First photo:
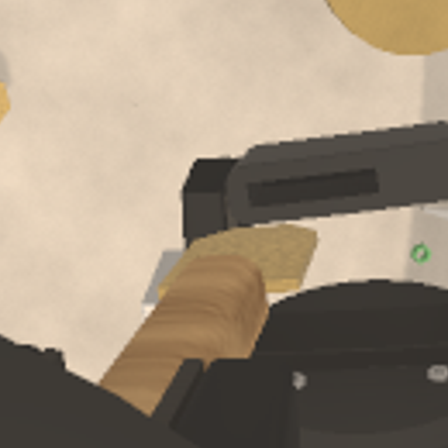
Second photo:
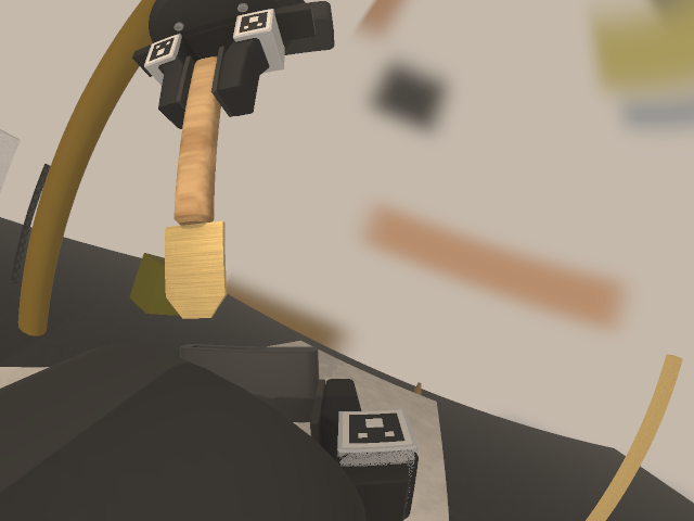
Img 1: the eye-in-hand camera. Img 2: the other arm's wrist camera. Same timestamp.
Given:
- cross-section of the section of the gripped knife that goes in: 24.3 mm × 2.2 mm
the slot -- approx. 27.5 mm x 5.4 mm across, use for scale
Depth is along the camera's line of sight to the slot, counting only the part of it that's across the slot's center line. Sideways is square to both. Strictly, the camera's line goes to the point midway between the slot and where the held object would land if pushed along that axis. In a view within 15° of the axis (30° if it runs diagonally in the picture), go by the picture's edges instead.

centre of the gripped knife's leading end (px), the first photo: (262, 228)
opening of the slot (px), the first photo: (312, 188)
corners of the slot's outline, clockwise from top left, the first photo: (246, 183), (375, 167), (379, 192), (250, 208)
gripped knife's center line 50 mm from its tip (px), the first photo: (204, 327)
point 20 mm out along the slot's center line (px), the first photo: (304, 211)
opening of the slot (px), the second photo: (227, 347)
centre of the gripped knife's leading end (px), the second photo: (196, 318)
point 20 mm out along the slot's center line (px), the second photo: (226, 293)
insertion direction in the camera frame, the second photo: [0.03, 0.99, -0.17]
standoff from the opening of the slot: 10.9 mm
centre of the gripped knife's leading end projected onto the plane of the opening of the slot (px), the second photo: (197, 348)
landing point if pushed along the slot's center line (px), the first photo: (269, 215)
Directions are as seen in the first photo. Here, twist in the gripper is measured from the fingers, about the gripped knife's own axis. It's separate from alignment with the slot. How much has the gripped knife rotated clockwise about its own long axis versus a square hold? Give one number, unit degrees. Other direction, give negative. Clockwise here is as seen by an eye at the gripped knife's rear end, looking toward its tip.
-6
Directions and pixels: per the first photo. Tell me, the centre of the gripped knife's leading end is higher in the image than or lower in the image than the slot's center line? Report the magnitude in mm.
lower, 6.1 mm
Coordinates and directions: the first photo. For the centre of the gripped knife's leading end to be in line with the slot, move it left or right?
right
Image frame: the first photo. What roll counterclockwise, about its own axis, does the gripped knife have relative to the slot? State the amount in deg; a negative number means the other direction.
0
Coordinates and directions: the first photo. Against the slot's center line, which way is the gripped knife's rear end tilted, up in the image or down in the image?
down
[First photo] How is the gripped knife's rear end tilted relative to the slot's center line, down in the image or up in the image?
down
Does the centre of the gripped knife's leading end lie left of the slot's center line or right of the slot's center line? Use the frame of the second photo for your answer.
left
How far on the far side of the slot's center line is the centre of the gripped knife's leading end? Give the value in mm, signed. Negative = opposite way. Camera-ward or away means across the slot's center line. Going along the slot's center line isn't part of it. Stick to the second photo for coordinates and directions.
-0.8
